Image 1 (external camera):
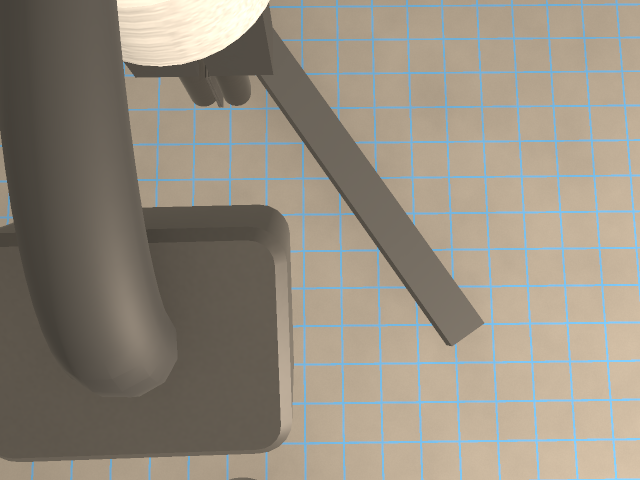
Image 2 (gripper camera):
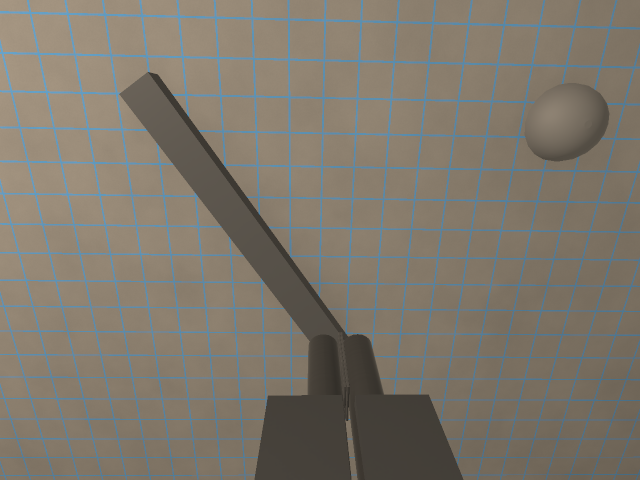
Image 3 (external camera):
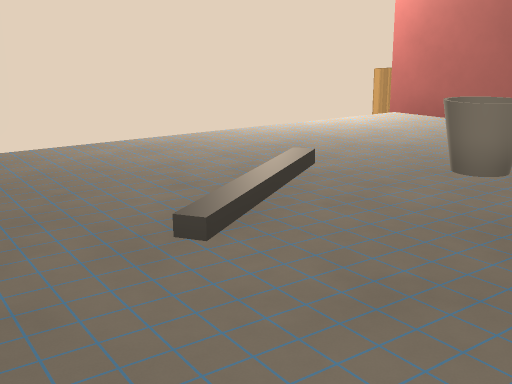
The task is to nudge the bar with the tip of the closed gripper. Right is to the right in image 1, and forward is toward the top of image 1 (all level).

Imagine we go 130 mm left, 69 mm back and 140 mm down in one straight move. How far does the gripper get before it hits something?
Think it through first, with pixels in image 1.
Path of the gripper's tip: (221, 91) to (41, 286)
Height above the table: 165 mm to 26 mm
Nothing is in the way.
Answer: All the way
